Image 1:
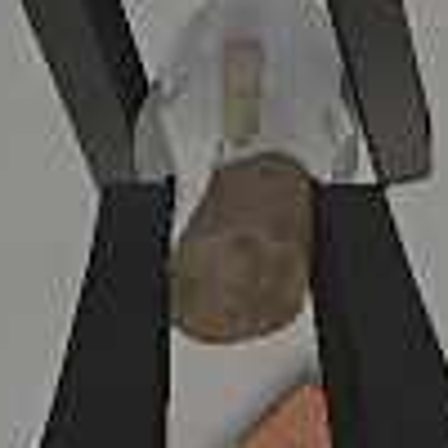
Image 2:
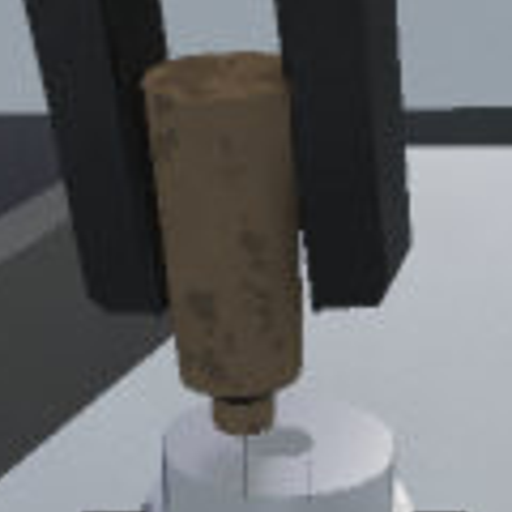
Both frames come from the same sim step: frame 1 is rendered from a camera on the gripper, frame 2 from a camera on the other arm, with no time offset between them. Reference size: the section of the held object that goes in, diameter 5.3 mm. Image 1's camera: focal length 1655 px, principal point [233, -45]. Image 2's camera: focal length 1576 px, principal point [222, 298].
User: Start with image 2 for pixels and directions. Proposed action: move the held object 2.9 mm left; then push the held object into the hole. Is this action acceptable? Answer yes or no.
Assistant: No. That move goes the wrong way. Tilt the held object's tail end 3° right and 9° away from the camera, pivoting on its tip. Shift the held object 2.9 mm right. Then slide it straight in.
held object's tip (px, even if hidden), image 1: [265, 180]
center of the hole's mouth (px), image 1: [238, 177]
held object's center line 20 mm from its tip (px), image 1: [246, 244]
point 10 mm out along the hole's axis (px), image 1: [226, 224]
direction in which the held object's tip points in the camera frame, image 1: [0.10, -0.13, 0.99]
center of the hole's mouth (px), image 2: [278, 440]
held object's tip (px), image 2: [243, 419]
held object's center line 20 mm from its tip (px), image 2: [230, 204]
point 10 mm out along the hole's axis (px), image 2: [280, 330]
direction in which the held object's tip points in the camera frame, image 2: [0.06, 0.86, 0.50]
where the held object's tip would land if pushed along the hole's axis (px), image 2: [243, 440]
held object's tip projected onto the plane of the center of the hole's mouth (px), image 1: [267, 171]
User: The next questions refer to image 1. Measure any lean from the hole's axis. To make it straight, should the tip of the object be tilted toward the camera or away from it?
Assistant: The tip should be tilted 10° toward the camera.
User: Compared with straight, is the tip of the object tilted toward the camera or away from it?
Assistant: The tip is tilted 10° away from the camera.
